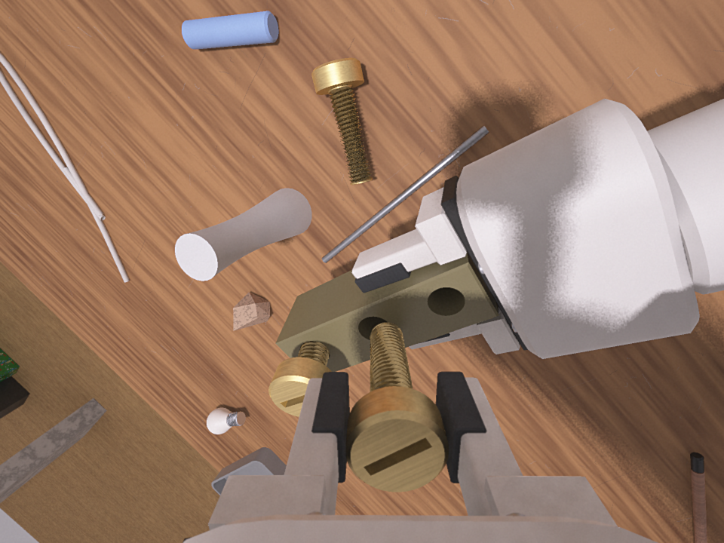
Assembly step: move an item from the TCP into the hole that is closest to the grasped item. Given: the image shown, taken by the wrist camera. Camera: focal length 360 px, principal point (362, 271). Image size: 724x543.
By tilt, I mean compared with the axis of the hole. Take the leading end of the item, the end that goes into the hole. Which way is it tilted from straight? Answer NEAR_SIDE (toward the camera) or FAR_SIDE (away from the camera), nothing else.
FAR_SIDE
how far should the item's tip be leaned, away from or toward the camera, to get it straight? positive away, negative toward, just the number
-16°
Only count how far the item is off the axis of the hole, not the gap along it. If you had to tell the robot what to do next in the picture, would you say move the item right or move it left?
I'd say move it left.
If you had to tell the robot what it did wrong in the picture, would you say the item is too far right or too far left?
I'd say it's too far right.
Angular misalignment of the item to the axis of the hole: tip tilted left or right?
left
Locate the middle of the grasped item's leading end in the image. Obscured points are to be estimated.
(386, 336)
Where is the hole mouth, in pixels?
(374, 329)
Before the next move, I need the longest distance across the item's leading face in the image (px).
30 px
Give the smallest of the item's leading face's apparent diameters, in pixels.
27 px
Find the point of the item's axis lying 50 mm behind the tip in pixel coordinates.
(393, 408)
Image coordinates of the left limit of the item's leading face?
(371, 334)
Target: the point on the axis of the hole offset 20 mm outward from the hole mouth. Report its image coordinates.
(369, 360)
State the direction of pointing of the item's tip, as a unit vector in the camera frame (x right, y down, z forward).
[0.02, -0.33, 0.95]
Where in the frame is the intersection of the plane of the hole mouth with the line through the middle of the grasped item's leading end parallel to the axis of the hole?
(387, 329)
